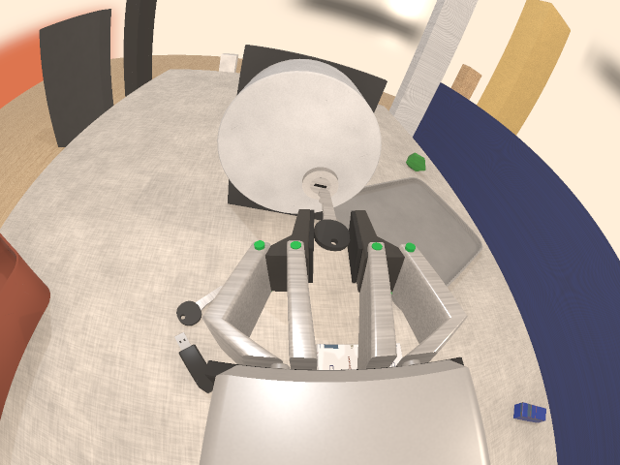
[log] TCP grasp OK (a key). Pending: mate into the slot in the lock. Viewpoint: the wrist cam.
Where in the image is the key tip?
[322, 189]
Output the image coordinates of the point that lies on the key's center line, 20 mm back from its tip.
[326, 210]
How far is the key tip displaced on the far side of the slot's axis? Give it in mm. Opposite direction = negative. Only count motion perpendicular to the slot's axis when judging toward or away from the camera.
-5.8
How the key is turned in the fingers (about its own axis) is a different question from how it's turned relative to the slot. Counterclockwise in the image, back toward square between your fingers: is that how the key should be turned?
Yes
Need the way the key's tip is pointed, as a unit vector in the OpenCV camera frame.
[-0.10, -0.75, 0.66]
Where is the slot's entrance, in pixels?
[320, 185]
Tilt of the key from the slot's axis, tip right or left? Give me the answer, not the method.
left
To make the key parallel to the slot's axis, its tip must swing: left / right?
right
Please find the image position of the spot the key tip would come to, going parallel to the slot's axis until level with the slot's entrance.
[321, 178]
